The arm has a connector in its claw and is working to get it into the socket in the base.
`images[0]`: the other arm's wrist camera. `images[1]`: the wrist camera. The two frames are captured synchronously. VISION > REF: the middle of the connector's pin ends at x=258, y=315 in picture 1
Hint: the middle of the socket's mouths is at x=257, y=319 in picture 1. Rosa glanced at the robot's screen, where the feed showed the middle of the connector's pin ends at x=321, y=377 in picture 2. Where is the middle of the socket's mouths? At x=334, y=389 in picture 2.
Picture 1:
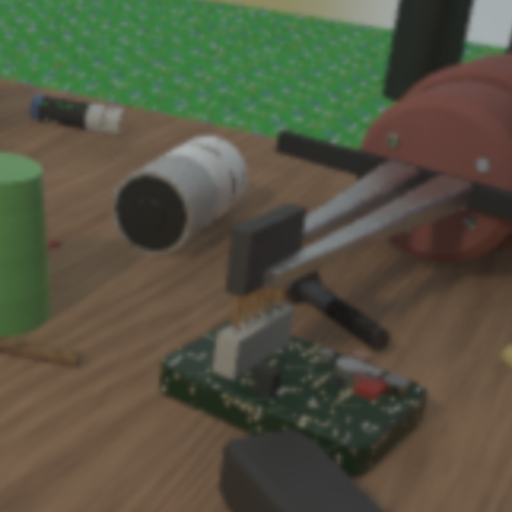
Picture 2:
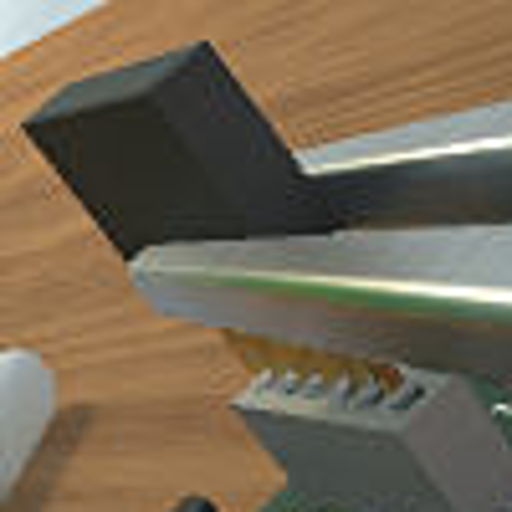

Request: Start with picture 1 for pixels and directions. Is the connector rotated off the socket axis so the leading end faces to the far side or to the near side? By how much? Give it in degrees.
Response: Near side, 0.7 degrees
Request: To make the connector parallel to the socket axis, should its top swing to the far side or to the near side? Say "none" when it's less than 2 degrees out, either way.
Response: none
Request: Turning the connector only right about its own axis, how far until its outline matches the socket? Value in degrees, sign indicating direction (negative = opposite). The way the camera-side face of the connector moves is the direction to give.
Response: 0.0
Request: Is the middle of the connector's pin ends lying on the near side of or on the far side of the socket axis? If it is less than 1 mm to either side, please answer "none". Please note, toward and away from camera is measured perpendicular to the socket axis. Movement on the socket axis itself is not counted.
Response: none
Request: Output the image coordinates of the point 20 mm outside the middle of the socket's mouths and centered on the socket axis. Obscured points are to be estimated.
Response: x=266, y=256
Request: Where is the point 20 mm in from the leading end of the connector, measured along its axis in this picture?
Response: x=266, y=251
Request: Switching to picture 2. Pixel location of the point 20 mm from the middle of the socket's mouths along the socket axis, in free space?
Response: x=190, y=203
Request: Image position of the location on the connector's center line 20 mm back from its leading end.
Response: x=181, y=187
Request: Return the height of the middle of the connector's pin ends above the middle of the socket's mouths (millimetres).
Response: 2 mm
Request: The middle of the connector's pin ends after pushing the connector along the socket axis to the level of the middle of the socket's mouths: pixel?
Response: x=332, y=391
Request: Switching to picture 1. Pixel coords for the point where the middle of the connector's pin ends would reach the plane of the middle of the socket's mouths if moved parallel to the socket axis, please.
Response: x=257, y=320
